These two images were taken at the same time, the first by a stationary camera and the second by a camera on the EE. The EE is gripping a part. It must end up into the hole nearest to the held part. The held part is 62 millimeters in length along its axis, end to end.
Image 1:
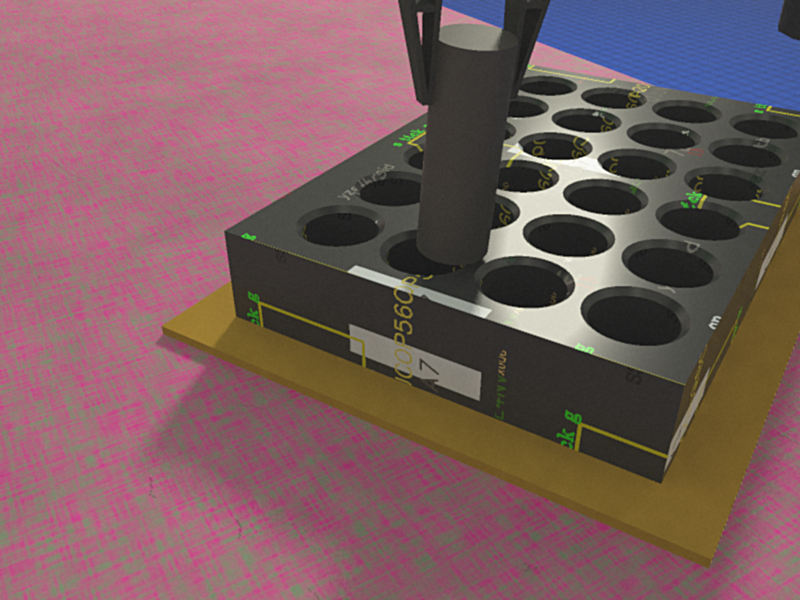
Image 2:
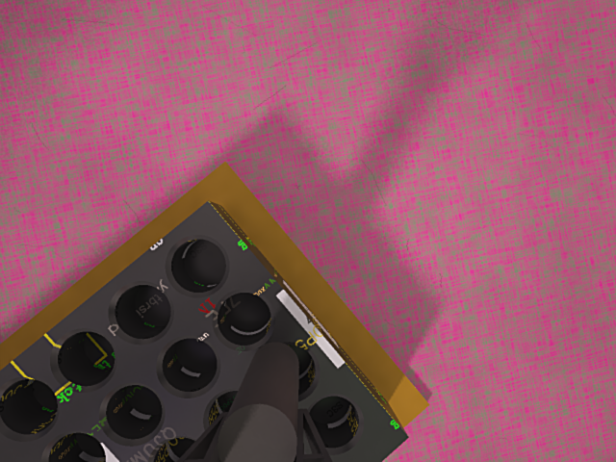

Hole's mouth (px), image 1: [426, 251]
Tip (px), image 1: [452, 245]
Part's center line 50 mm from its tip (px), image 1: [470, 83]
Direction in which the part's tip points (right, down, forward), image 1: [-0.06, 0.81, 0.58]
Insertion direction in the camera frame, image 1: [0.01, 0.84, 0.55]
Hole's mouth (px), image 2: [289, 372]
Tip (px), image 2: [275, 366]
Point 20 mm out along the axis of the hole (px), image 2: [290, 393]
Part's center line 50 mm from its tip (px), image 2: [262, 421]
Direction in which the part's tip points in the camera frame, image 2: [-0.02, 0.05, 1.00]
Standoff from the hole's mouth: 3.3 mm
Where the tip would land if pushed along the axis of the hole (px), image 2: [275, 363]
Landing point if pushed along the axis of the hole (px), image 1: [451, 255]
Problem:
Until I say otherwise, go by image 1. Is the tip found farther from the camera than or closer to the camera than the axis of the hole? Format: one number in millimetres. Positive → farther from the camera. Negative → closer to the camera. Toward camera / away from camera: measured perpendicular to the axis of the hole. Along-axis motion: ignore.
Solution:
-2.1
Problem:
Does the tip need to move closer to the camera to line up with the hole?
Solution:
No
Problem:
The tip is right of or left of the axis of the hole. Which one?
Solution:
Right
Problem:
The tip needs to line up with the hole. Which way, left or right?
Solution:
Left
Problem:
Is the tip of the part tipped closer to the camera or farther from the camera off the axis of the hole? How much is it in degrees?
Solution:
Farther, 2.1°
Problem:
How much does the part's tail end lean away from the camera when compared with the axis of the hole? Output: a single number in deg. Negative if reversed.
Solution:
-2.1
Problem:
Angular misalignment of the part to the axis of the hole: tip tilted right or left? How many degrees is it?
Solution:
Left, 3.9°
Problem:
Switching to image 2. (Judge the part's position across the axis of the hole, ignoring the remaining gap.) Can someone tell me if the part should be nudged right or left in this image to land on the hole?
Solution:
It should be nudged right.
